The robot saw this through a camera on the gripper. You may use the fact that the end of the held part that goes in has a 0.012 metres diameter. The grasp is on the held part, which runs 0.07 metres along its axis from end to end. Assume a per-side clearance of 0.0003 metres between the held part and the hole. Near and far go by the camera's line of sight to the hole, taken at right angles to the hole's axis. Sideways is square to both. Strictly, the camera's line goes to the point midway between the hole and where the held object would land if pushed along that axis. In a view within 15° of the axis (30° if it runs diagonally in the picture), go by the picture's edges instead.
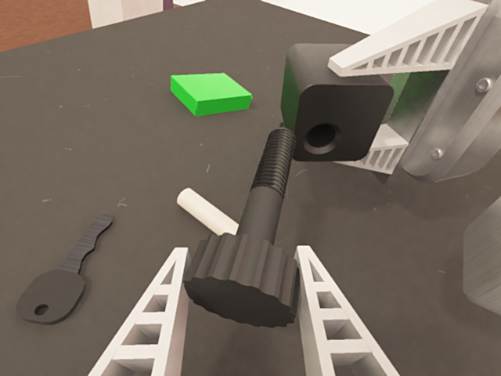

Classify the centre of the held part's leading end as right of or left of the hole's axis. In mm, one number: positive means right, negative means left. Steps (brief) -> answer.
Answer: Tip at (282, 138), hole at (322, 139)
Gap along the axis ≈ 2.0 mm
Pushed straight in, it lands at (281, 135)
Its miss has a component of 38.2 px left
Scale that way ≈ 2.38 px/mm
Offset = 38.2 / 2.38 = 16.1 mm
Answer: -16.1
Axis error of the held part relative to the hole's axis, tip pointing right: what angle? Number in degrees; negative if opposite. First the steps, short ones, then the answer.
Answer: Tip at (282, 138)
50 mm back along its center line: (255, 237)
If it were straight, that would be at (301, 240)
The difference has a component of 42.2 px left
At about 3.36 px/mm, that's 42.2 / 3.36 = 12.6 mm
Its tail end leans asin(12.6 / 50) = 15° that way, so its tip points right
Answer: +15
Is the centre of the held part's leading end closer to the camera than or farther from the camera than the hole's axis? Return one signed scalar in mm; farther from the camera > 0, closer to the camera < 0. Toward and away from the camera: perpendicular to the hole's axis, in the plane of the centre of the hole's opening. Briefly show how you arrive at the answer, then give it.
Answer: Tip at (282, 138), hole at (322, 139)
Gap along the axis ≈ 2.0 mm
Pushed straight in, it lands at (281, 135)
Its miss has a component of 15.3 px closer to the camera
Scale that way ≈ 1.85 px/mm
Offset = 15.3 / 1.85 = 8.3 mm
Answer: -8.3
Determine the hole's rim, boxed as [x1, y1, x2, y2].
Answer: [307, 126, 336, 150]
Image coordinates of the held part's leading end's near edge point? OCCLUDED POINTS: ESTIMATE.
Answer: (278, 127)
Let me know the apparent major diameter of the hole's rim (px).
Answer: 30 px
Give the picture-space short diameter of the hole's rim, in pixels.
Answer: 22 px
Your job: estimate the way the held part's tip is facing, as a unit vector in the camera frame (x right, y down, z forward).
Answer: [0.24, -0.71, 0.66]
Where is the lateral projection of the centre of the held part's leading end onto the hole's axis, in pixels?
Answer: (323, 141)
